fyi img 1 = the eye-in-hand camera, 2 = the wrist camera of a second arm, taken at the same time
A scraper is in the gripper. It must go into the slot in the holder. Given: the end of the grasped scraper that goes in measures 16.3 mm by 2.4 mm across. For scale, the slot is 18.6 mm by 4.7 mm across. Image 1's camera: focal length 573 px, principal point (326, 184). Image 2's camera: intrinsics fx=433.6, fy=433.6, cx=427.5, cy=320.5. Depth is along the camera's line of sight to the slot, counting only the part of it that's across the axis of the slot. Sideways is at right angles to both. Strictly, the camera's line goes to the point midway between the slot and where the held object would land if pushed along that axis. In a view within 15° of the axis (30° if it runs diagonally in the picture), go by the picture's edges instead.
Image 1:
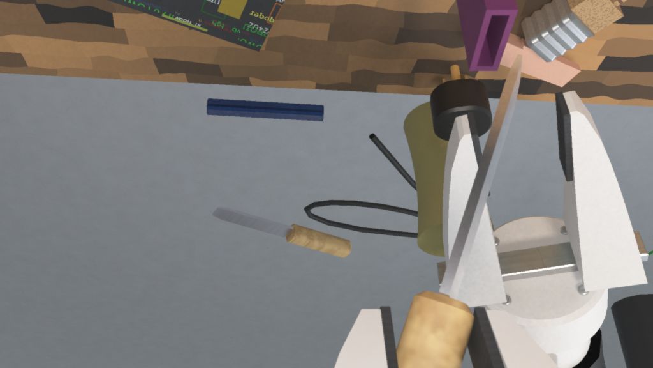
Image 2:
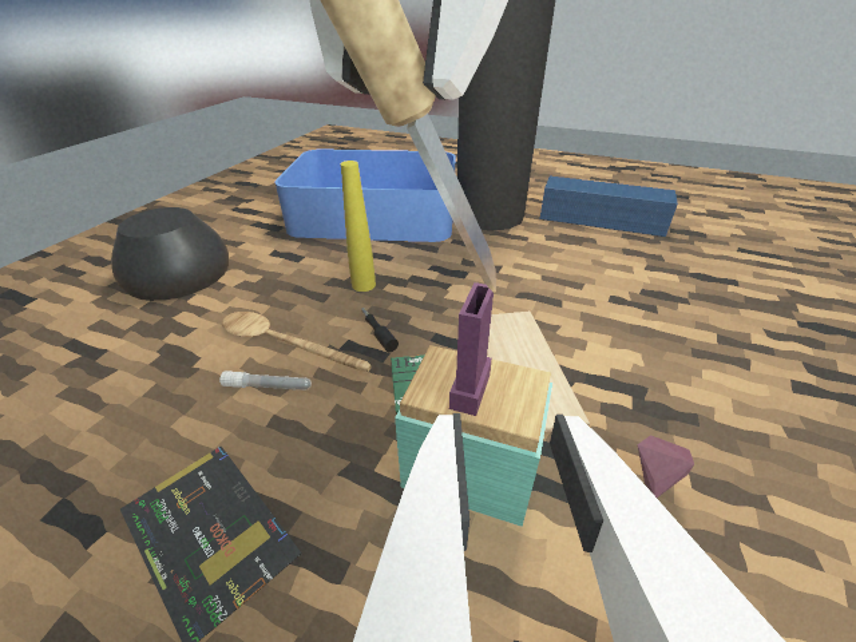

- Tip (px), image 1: (519, 66)
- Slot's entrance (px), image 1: (492, 42)
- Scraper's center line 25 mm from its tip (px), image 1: (493, 149)
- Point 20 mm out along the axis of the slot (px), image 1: (504, 96)
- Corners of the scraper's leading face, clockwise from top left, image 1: (517, 54), (522, 54), (520, 79), (516, 78)
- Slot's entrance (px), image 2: (477, 299)
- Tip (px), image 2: (494, 280)
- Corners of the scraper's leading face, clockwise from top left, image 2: (492, 270), (495, 269), (496, 291), (493, 292)
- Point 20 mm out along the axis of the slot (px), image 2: (480, 253)
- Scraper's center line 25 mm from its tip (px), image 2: (469, 228)
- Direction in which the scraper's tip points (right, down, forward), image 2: [0.42, 0.62, 0.66]
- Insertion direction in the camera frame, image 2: [0.01, 0.78, 0.62]
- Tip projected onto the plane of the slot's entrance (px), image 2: (492, 302)
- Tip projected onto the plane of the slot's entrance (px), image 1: (512, 41)

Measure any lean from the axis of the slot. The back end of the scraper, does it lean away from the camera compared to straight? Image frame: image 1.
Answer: Yes

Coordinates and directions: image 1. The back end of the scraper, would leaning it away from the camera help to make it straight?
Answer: No

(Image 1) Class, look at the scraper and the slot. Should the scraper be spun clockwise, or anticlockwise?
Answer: clockwise

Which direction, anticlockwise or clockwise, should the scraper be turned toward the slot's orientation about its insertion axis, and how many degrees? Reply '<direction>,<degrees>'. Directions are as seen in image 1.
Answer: clockwise,12.6

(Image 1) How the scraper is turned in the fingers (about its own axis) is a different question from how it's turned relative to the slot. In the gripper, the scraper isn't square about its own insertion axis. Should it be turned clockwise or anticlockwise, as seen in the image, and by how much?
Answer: clockwise, 16.3°
